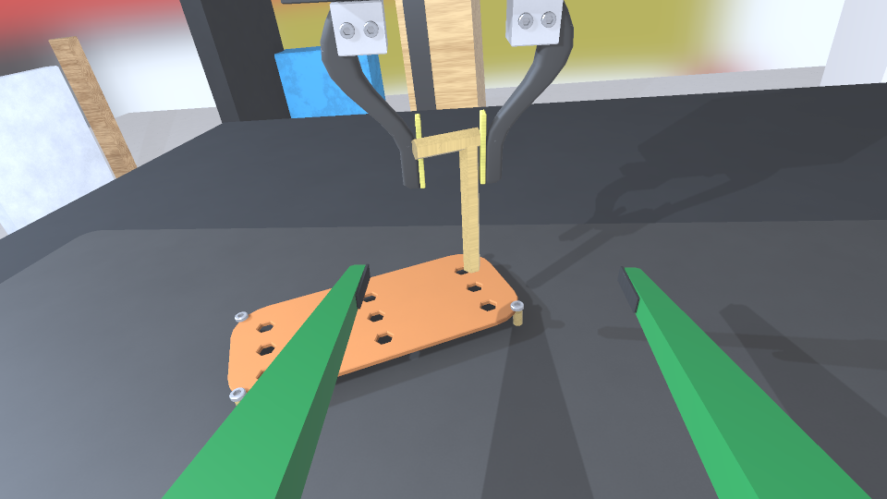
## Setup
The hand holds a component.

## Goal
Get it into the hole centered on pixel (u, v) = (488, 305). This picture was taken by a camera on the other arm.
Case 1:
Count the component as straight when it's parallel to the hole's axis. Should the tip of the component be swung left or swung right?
It should be swung right.
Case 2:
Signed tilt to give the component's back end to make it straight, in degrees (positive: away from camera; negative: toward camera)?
+4°
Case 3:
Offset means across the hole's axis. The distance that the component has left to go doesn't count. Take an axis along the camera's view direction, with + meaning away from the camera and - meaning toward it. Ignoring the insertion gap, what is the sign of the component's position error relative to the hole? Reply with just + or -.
-
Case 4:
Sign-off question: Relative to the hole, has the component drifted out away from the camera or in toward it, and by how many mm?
In toward the camera, 4 mm
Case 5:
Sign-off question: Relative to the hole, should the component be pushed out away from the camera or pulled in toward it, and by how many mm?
Out away from the camera, 4 mm
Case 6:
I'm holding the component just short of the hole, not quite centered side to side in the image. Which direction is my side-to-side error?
Leftward.
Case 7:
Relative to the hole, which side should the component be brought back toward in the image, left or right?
Right
